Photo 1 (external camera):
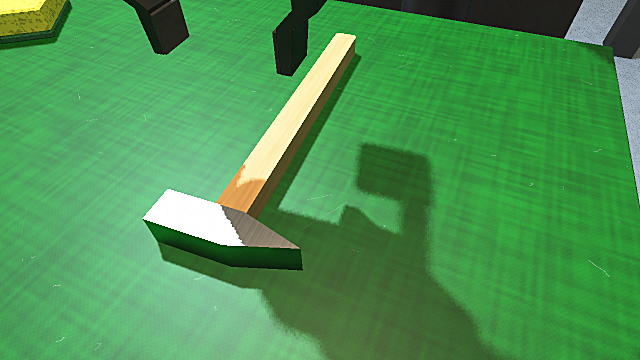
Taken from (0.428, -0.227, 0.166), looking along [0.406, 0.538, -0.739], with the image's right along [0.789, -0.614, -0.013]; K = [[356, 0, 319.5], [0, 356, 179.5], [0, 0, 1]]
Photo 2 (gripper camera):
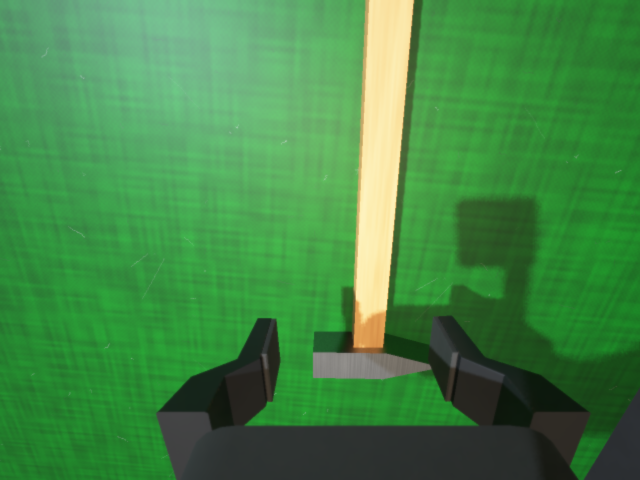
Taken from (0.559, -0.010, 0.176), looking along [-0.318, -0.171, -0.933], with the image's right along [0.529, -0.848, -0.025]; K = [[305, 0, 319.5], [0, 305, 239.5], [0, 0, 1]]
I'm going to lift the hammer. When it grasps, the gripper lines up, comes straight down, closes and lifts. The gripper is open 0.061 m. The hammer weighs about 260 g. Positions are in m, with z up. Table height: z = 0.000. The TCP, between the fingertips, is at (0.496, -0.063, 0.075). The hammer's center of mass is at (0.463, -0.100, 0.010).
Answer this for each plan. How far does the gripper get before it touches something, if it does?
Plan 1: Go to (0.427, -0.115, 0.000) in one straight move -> About 0.083 m
